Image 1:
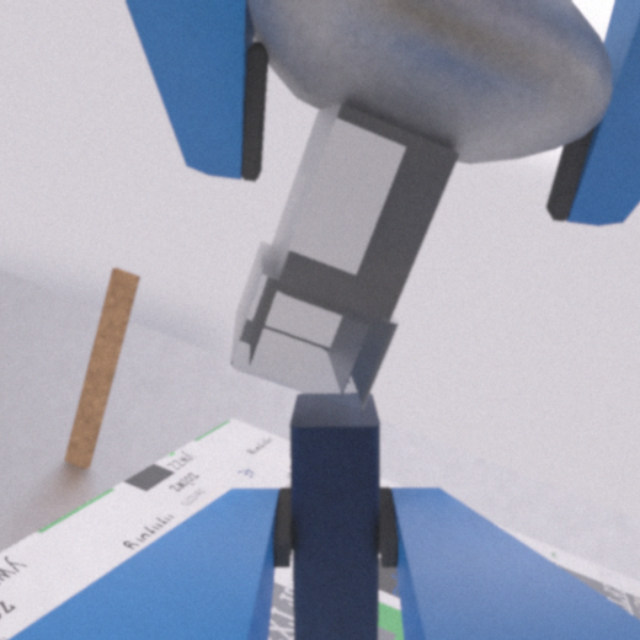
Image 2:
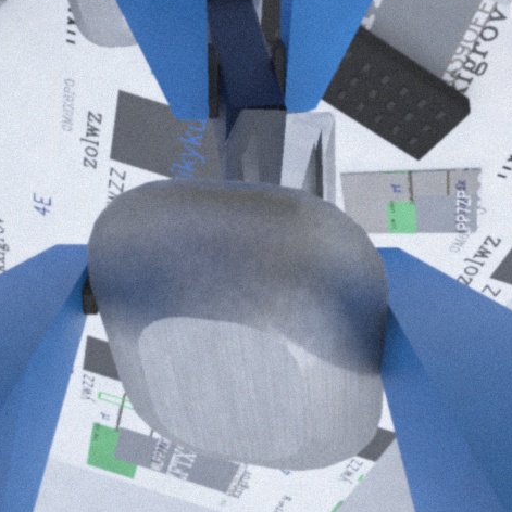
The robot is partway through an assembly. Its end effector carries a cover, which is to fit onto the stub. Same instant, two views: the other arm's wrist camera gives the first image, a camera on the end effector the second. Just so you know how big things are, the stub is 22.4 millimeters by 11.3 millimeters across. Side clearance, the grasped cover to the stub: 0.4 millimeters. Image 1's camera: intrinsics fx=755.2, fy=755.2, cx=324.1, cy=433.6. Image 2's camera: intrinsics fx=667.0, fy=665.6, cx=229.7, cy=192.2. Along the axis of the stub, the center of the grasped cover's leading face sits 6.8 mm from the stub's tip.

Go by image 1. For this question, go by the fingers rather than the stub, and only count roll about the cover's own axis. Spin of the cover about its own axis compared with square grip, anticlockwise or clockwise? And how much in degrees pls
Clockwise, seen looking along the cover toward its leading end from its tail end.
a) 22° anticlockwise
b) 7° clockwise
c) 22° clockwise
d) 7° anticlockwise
d

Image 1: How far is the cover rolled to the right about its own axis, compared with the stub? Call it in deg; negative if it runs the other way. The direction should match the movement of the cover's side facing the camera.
7

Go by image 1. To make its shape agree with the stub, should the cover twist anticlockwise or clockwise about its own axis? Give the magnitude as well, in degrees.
Clockwise, 7°

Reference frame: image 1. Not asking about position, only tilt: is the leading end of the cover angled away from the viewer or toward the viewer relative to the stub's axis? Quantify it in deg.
Away, 7°

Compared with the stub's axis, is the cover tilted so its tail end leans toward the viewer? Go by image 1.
Yes

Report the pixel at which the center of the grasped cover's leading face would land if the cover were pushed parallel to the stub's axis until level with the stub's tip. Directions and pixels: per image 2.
[283, 151]

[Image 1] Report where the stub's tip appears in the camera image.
[334, 408]

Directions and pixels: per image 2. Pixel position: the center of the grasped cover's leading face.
[290, 175]

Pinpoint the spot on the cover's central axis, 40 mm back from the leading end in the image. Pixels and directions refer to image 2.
[240, 337]

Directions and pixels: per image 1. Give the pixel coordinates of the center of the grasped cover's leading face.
[292, 358]

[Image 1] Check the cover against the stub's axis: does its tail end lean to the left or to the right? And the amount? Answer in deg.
Right, 21°

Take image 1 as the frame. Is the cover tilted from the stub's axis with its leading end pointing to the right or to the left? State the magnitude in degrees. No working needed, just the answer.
Left, 21°

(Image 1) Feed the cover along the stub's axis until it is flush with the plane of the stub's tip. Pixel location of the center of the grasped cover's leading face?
[293, 407]

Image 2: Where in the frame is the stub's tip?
[254, 152]

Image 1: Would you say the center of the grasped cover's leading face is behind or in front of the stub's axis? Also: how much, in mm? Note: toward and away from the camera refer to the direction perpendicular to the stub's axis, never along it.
Behind, 0.4 mm

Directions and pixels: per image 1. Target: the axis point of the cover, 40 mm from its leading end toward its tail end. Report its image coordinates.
[408, 51]

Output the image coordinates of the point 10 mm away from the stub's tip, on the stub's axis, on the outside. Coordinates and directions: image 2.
[263, 188]

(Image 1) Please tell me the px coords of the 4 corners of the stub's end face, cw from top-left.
[297, 393], [372, 392], [381, 426], [288, 426]

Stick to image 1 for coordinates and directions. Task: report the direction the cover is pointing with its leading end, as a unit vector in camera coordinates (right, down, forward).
[-0.36, 0.88, 0.32]

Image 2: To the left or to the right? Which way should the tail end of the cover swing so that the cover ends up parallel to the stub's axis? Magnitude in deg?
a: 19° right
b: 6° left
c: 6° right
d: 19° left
a

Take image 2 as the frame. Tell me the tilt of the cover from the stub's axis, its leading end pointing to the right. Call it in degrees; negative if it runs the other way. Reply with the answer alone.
19

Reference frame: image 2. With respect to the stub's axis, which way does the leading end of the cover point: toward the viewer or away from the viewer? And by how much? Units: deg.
Away, 11°

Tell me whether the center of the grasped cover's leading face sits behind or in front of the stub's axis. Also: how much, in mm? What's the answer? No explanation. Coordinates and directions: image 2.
Behind, 1.6 mm

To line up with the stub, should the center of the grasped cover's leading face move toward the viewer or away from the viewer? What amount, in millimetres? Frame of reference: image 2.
Toward, 1.6 mm

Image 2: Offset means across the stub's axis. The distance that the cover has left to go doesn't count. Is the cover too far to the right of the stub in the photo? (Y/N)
Y

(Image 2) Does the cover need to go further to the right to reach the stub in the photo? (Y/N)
N
